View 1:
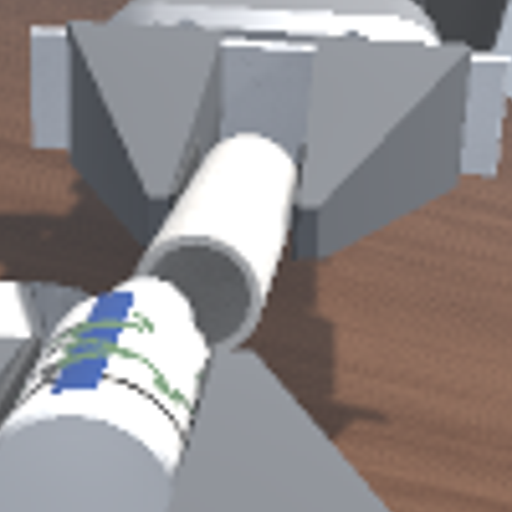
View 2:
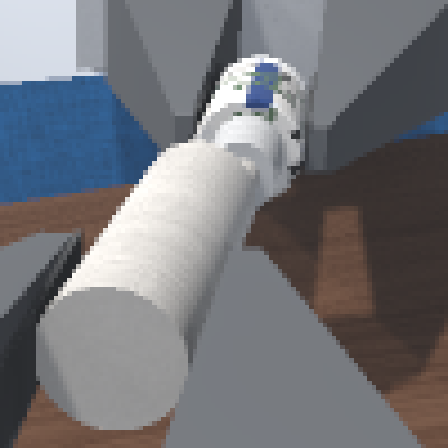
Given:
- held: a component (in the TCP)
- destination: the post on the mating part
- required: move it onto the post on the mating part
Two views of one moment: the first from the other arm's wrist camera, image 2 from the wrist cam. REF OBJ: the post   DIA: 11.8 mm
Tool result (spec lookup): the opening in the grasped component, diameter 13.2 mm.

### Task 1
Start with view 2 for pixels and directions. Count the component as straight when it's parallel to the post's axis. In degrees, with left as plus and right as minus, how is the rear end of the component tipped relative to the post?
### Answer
+3°
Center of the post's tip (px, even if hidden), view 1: [157, 294]
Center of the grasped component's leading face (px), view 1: [197, 296]
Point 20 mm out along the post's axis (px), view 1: [175, 247]
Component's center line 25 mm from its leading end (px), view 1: [223, 239]
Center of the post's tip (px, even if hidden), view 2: [234, 197]
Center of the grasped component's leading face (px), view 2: [200, 196]
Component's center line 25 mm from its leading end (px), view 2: [167, 257]
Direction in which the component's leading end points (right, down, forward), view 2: [0.08, -0.42, 0.90]
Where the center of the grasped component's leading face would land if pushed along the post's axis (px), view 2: [200, 195]
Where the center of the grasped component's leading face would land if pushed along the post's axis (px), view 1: [197, 297]
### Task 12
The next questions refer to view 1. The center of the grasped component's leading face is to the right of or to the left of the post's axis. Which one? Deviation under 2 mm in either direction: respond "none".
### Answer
Right
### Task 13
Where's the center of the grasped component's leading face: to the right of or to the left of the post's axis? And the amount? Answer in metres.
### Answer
0.0047 m right
